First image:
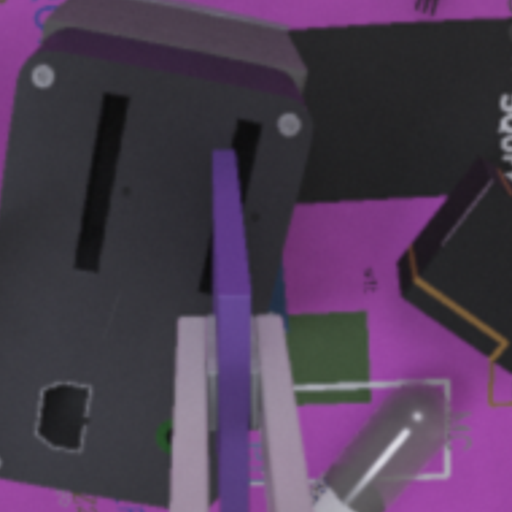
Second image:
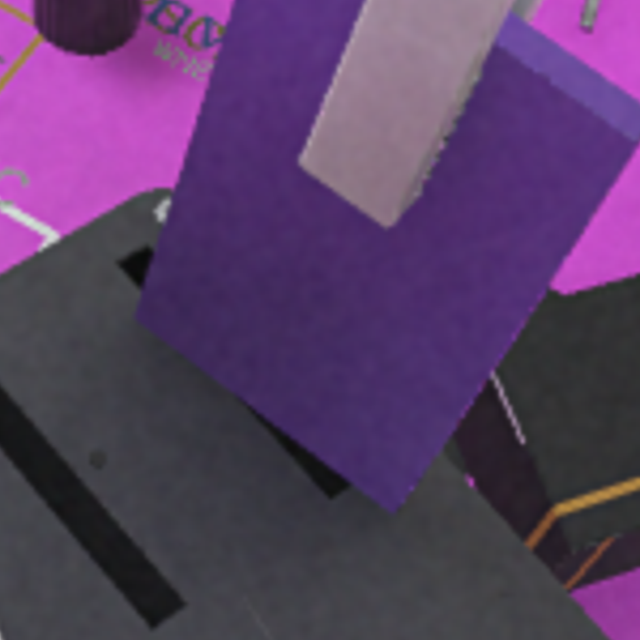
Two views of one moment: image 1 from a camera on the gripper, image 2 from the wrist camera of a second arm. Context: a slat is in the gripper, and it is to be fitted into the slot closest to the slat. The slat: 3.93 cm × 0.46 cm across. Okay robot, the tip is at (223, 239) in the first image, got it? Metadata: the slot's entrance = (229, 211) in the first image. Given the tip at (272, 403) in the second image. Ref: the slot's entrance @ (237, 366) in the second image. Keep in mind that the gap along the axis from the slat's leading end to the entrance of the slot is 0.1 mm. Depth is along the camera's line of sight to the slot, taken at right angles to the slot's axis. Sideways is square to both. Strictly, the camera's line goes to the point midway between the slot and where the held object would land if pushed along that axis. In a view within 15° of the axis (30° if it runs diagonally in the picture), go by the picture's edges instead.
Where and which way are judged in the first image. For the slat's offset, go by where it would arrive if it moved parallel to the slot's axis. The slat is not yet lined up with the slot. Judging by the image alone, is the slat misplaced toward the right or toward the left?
Toward the left
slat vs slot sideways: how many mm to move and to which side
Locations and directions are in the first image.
2 mm, right
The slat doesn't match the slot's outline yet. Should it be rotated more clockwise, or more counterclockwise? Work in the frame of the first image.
It should be rotated more clockwise.
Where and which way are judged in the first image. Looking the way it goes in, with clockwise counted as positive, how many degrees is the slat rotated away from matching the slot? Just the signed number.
-12.4
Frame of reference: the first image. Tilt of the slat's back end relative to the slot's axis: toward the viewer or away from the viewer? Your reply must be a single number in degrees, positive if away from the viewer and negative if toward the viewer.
0.0
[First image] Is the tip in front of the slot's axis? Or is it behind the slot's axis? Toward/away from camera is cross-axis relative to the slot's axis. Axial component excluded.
behind
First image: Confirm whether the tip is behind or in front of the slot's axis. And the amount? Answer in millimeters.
behind, 6 mm
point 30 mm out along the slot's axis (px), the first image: (234, 267)
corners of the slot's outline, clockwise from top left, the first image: (237, 119), (262, 124), (221, 297), (198, 293)
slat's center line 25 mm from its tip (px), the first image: (226, 287)
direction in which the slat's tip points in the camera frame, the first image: [-0.04, -0.41, 0.91]
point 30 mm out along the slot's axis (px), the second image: (299, 221)
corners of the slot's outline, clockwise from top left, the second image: (116, 262), (148, 243), (361, 476), (331, 498)
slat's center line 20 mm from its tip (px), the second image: (316, 313)
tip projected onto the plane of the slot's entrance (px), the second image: (272, 404)
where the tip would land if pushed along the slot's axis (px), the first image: (223, 238)
